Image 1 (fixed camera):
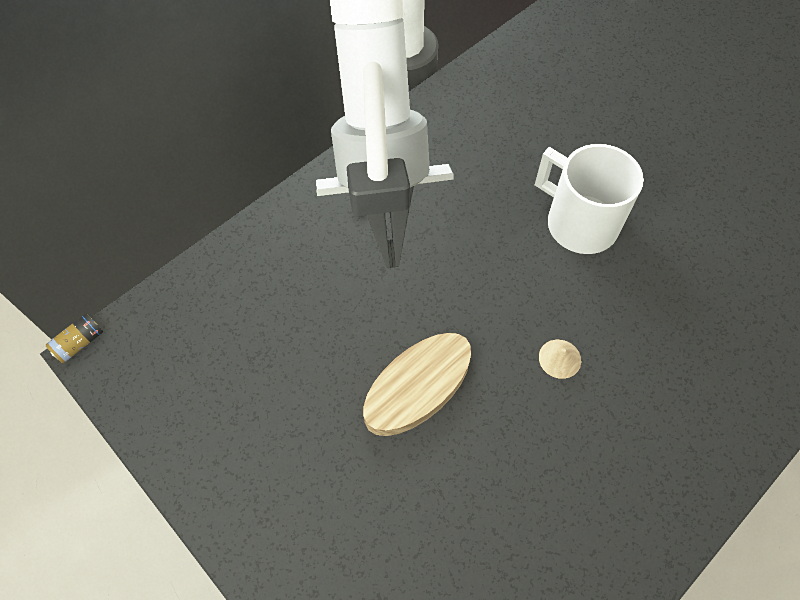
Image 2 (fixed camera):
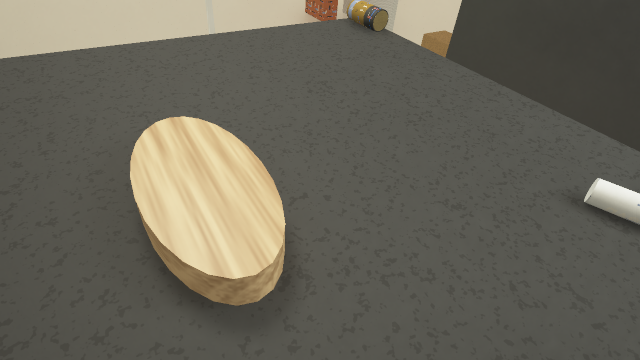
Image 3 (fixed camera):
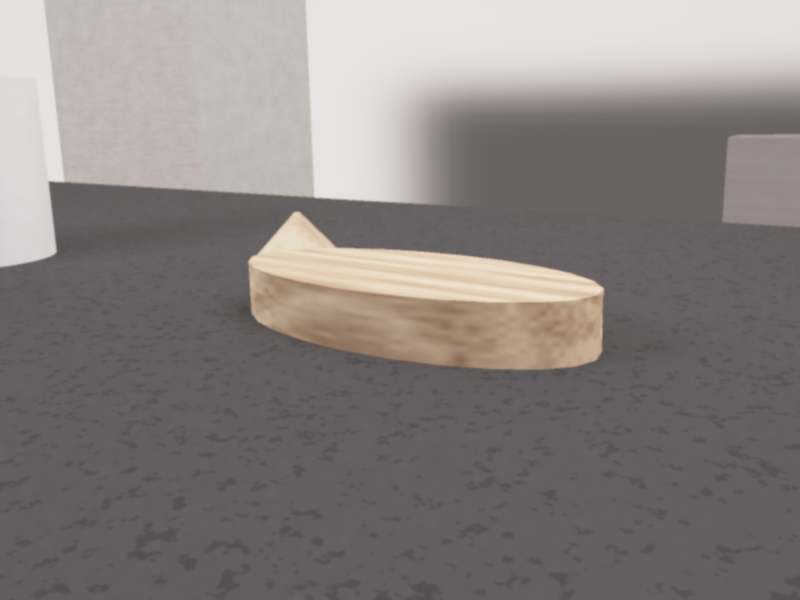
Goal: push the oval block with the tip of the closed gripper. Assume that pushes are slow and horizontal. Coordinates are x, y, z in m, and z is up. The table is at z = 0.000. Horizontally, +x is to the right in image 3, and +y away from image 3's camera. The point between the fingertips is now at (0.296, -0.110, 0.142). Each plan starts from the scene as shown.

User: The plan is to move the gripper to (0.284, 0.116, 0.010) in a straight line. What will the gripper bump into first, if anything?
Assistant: Nothing

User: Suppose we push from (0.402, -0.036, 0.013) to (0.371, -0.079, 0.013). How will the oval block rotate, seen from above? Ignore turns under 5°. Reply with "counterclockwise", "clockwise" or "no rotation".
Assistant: clockwise

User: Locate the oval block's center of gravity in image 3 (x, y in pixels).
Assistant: (407, 298)

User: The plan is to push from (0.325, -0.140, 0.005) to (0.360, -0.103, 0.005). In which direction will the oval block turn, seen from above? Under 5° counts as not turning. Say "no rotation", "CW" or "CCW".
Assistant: CCW

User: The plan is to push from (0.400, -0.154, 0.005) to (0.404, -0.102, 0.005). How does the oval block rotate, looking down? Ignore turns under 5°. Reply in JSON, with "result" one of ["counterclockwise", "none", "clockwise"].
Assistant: {"result": "counterclockwise"}

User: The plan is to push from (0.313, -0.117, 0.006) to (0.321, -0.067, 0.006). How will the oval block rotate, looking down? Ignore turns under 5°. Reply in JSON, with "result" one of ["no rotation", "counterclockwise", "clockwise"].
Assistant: {"result": "clockwise"}

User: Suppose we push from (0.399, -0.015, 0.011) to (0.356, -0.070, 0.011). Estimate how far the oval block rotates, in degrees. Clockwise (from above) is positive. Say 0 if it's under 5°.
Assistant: 0

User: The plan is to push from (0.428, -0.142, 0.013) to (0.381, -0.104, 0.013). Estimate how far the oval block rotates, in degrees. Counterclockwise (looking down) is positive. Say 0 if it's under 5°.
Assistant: 0

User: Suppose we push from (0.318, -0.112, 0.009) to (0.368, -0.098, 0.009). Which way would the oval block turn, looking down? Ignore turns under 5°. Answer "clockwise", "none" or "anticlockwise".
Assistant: anticlockwise

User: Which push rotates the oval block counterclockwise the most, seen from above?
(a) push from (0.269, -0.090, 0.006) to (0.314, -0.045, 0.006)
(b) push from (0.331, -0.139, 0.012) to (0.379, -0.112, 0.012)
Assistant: (b)
